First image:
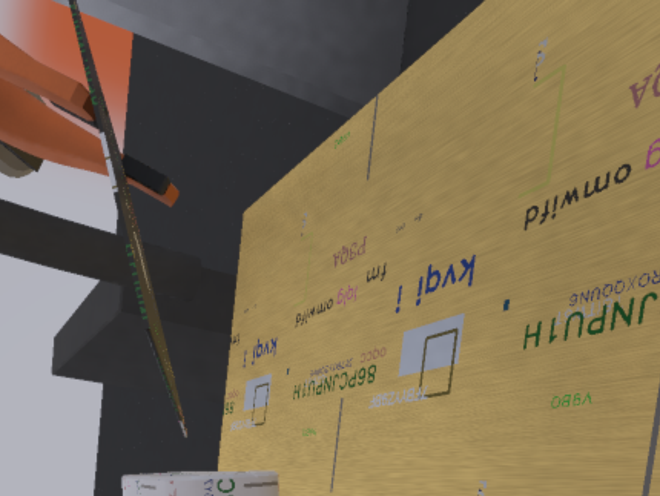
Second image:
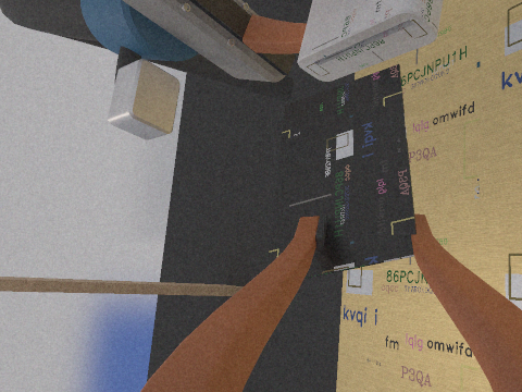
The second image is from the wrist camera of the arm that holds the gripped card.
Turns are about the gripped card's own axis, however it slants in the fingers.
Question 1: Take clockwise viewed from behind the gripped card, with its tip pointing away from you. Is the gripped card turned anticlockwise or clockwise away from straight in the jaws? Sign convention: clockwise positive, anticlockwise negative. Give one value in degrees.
-23

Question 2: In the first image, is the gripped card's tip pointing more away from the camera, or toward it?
Toward

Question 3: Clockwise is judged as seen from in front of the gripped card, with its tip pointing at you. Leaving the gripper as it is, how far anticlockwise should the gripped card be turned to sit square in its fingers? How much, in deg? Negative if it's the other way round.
23

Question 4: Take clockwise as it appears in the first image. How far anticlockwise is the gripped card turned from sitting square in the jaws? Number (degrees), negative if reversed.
-23
